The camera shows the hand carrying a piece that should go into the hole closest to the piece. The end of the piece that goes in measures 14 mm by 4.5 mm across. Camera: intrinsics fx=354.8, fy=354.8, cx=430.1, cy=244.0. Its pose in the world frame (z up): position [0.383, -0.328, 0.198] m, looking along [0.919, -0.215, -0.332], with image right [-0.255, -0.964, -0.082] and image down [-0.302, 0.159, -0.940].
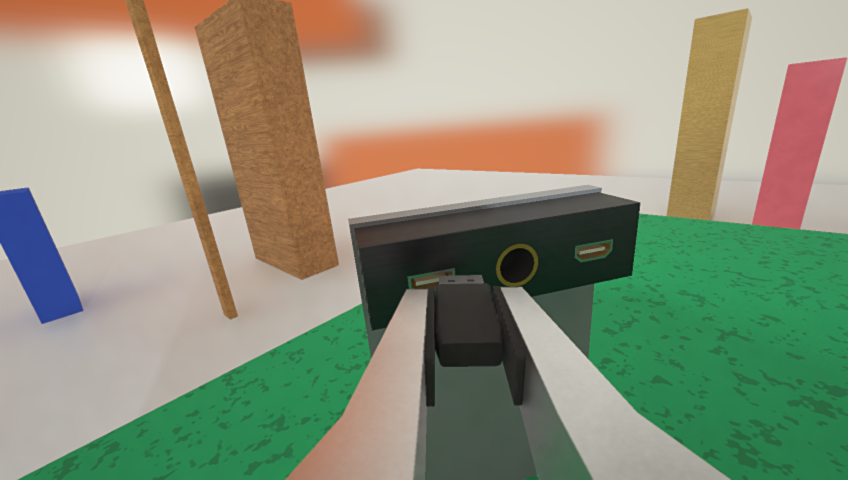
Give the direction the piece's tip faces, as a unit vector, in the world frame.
[0.96, -0.27, 0.01]
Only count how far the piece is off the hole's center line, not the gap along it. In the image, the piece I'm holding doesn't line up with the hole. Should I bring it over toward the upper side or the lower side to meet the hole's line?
lower
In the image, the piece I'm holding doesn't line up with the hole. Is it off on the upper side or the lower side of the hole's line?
upper
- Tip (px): [460, 281]
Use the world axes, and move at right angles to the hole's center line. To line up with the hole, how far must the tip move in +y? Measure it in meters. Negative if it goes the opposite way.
0.008
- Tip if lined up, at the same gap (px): [437, 290]
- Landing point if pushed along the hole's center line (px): [453, 273]
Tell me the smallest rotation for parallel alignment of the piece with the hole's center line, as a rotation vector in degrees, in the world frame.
[0, 1, 16]
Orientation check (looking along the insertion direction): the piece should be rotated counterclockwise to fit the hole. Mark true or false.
True
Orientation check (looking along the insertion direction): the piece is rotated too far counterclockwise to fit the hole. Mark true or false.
False
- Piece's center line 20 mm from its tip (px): [464, 312]
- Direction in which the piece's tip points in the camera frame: [0.02, -0.34, 0.94]
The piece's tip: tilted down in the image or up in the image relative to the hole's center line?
Up
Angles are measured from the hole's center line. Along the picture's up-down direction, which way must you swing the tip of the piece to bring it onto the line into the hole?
Downward
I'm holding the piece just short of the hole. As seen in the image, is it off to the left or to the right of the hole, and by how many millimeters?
To the right, 8 mm
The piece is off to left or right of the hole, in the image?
Right
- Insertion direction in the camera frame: [-0.25, -0.30, 0.92]
